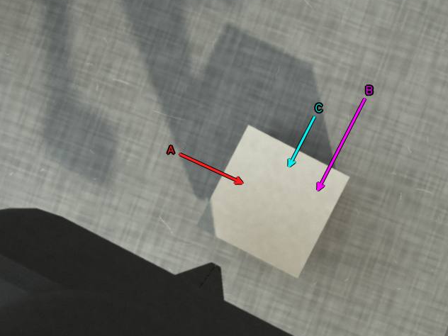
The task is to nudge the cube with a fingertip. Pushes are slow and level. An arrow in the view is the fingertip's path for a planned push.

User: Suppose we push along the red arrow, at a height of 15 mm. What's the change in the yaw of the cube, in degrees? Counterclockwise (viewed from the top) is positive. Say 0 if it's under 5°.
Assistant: 0
